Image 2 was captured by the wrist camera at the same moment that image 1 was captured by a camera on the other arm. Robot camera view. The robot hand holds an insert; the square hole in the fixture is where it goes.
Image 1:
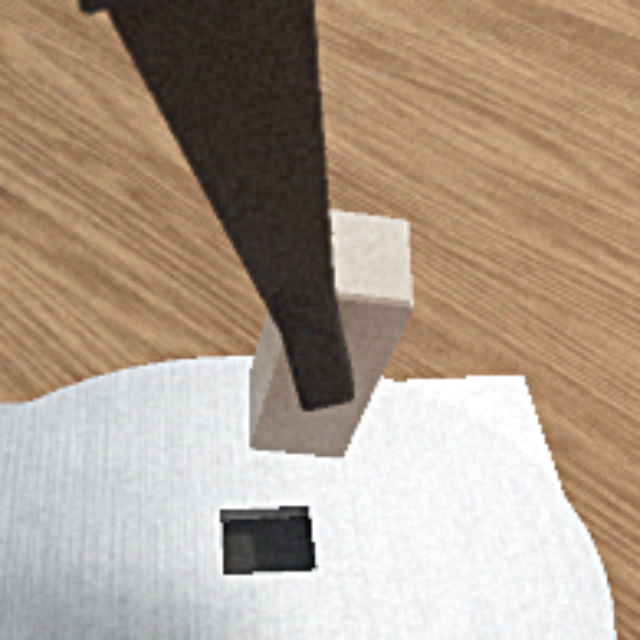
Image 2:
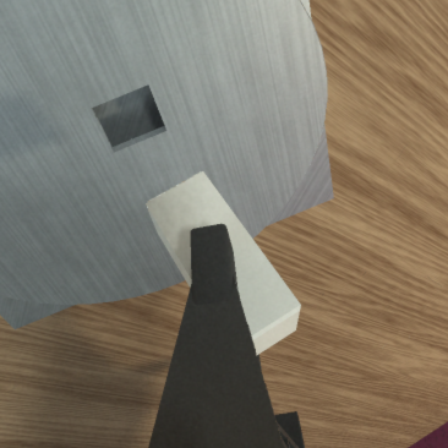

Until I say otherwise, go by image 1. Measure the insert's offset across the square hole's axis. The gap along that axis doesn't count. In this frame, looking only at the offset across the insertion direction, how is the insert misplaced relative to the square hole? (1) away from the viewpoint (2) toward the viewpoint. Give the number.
2
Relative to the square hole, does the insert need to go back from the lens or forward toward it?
Back from the lens, 5 mm.
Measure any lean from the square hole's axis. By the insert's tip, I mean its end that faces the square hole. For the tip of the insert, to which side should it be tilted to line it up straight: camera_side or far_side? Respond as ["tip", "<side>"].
["tip", "camera_side"]
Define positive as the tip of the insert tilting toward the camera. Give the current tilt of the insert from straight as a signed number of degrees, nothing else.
-15
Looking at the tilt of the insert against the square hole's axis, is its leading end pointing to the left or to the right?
Left
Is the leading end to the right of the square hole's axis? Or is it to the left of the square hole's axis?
Right
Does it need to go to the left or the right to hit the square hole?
left
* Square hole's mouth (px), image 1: (267, 539)
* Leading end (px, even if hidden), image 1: (294, 416)
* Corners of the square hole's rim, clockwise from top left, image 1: (219, 510), (309, 505), (317, 570), (223, 575)
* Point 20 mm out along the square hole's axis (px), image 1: (267, 459)
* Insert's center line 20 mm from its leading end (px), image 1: (324, 338)
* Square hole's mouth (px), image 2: (130, 119)
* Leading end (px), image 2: (177, 201)
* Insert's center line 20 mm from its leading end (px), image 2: (221, 267)
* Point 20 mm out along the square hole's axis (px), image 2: (144, 161)
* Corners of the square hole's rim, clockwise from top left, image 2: (91, 108), (148, 84), (166, 130), (113, 152)
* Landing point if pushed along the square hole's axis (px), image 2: (149, 126)
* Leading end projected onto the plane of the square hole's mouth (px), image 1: (292, 556)
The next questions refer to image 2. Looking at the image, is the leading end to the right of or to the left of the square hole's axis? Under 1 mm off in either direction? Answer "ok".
Right
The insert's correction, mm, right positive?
-5 mm
